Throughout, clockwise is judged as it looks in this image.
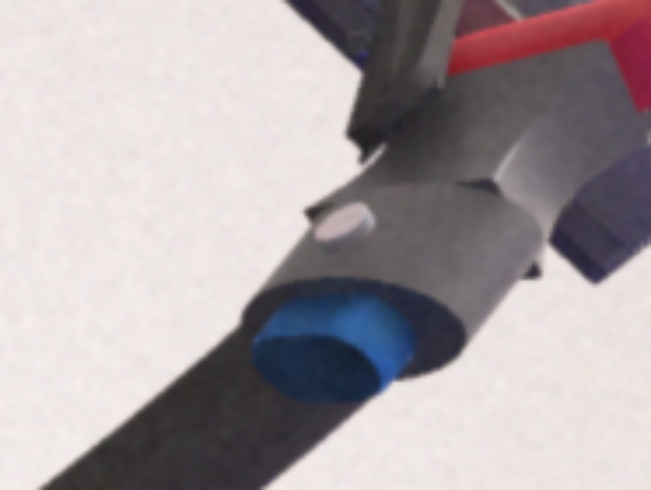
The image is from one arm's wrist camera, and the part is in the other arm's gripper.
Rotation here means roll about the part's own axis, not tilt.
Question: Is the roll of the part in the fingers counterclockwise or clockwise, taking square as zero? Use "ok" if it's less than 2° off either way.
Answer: clockwise
